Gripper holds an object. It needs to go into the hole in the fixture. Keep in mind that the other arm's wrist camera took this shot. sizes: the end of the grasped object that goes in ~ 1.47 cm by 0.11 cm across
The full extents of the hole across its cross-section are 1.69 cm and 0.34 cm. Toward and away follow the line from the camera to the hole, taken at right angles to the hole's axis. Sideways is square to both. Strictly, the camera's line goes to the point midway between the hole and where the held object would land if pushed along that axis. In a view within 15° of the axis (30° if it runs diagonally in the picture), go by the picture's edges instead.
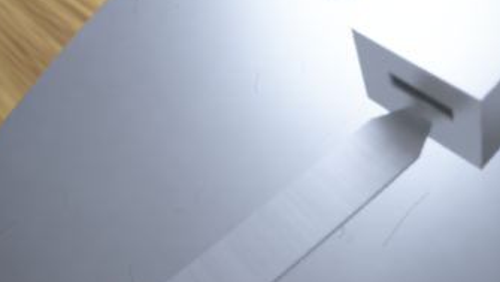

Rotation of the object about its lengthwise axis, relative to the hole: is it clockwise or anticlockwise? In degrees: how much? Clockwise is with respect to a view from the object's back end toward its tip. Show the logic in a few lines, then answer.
Across its tip, its midline runs from (409, 107) to (432, 123)
Matched to the hole, that would run from (409, 107) to (432, 123)
So it's rolled about 0°
=> 0 degrees

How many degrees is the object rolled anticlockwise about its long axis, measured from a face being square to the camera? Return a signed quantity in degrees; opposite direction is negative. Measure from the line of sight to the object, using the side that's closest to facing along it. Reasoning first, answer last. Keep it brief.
Across its tip, its midline runs from (409, 107) to (432, 123)
Square to the camera, that would run from (410, 103) to (431, 127)
So it's rolled about 31° anticlockwise
=> 31

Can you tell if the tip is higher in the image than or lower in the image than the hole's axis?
Lower

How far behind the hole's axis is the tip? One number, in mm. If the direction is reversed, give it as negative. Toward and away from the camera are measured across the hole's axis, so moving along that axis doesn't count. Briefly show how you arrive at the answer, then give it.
Tip at (420, 115), hole at (420, 96)
Gap along the axis ≈ 0.4 mm
Pushed straight in, it lands at (421, 114)
Its miss has a component of 10.9 px away from the viewer
Scale that way ≈ 2.02 px/mm
Offset = 10.9 / 2.02 = 5.4 mm
=> 5.4

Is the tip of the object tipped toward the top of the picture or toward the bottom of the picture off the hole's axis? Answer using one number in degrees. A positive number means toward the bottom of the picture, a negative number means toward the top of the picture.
3

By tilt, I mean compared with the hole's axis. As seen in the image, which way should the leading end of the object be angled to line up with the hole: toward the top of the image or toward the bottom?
top

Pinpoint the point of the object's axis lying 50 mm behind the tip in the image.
(239, 266)

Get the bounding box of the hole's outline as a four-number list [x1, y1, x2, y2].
[389, 73, 452, 120]

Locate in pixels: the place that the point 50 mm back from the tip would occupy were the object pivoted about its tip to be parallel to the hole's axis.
(250, 277)
